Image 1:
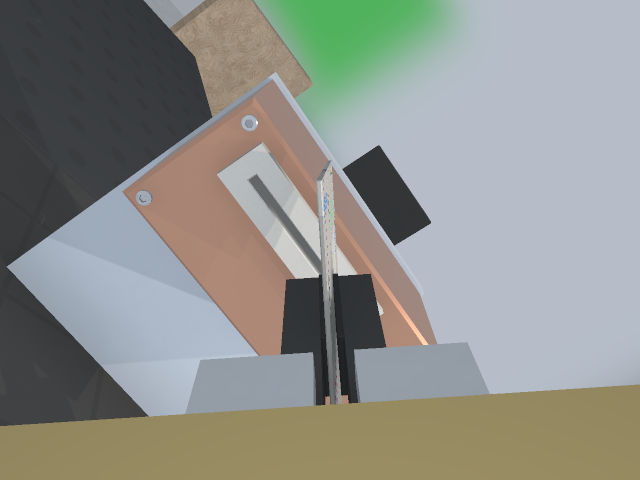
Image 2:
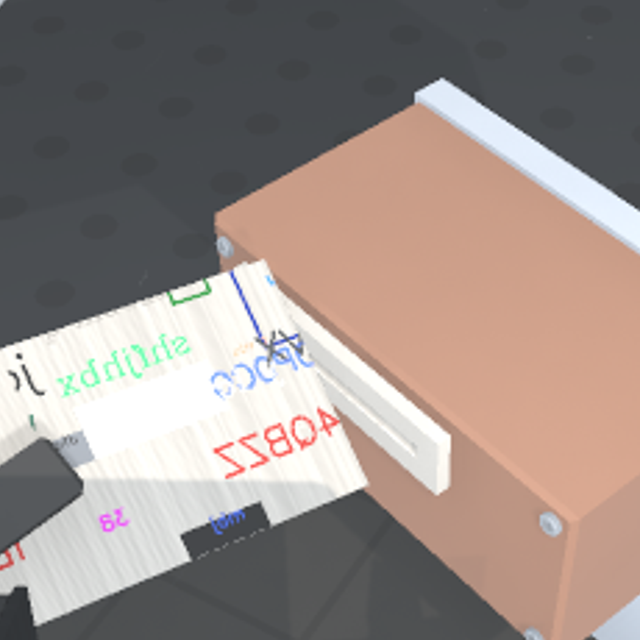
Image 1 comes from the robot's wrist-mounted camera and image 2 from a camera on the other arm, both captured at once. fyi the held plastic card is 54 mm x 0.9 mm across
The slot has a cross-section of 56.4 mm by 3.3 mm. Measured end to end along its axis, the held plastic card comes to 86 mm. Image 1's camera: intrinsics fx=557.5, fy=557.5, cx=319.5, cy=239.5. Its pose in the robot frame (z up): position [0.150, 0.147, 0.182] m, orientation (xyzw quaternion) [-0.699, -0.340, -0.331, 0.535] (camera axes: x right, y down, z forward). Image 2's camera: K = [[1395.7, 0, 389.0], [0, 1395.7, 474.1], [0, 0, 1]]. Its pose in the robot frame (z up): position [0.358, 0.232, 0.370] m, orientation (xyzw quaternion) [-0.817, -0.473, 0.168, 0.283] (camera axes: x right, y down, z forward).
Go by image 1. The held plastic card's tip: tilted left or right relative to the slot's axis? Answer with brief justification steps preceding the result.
Tip at (335, 246)
50 mm back along its center line: (332, 288)
If it were straight, that would be at (338, 326)
The difference has a component of 7.1 px left
At about 4.39 px/mm, that's 7.1 / 4.39 = 1.6 mm
Its rear end leans asin(1.6 / 50) = 2° that way, so its tip points right
Answer: right
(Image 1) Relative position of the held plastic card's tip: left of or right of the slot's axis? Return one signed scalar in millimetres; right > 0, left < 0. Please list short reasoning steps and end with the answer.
Tip at (335, 246), slot at (303, 247)
Gap along the axis ≈ 6.6 mm
Pushed straight in, it lands at (334, 239)
Its miss has a component of 30.6 px right
Scale that way ≈ 3.07 px/mm
Offset = 30.6 / 3.07 = 10.0 mm
Answer: 10.0
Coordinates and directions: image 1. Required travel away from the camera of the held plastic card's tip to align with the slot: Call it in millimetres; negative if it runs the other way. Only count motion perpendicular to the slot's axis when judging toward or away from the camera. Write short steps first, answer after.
Image 1: tip at (335, 246), slot at (303, 247)
Image 2: tip at (316, 371), slot at (331, 378)
Let g be the gap along the axis, d the offset away from image 1's camera, and s the offset to the right in image 1
s ≈ 10.0 mm
In image 1 it looks -1.1 mm out along the axis: 0.37 g + 0.93 d - 0.07 s = -1.1
In image 2 it looks 2.0 mm out along the axis: 0.91 g - 0.41 s = 2.0
Solving: g = 6.7 mm, d = -3.1 mm
Answer: 3.1
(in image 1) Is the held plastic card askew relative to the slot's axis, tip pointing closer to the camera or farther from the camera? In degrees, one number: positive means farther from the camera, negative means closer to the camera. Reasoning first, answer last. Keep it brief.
If it were straight, the held plastic card would be seen about 21° from end-on
It's seen about 11° from end-on
Its rear end leans 21 - 11 = 10° closer to the camera, so its tip points farther from the camera
Answer: 10
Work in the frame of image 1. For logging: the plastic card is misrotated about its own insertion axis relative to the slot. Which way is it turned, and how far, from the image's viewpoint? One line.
clockwise 30 degrees
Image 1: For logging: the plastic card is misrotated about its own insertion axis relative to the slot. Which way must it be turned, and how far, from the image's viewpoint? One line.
counterclockwise 30 degrees
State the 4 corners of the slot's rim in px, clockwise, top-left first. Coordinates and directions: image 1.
(248, 180), (256, 174), (355, 308), (347, 313)
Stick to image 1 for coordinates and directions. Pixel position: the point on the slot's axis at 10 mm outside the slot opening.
(302, 258)
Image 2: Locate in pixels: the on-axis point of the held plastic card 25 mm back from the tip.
(211, 411)
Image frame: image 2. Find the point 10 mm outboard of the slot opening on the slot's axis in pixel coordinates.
(296, 400)
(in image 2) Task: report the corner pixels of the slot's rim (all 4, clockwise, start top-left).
(254, 306), (415, 446), (415, 456), (255, 316)
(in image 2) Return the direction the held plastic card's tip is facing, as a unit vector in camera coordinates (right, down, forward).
[0.85, -0.36, 0.38]
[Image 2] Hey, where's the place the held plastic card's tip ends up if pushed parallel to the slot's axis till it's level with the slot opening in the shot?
(339, 356)
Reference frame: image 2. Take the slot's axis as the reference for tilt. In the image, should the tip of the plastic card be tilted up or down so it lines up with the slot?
up
